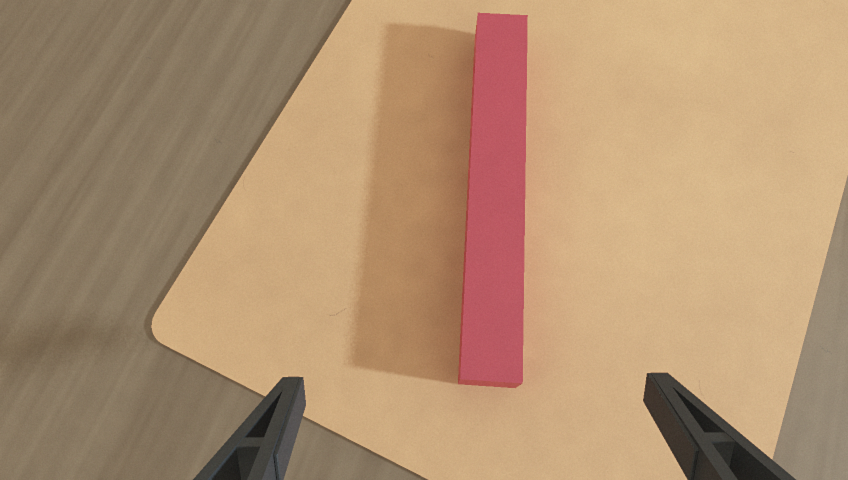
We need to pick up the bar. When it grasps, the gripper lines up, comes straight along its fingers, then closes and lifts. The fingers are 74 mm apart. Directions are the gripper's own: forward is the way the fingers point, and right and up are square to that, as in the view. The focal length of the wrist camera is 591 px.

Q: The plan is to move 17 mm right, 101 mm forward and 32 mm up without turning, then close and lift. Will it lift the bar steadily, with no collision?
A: Yes
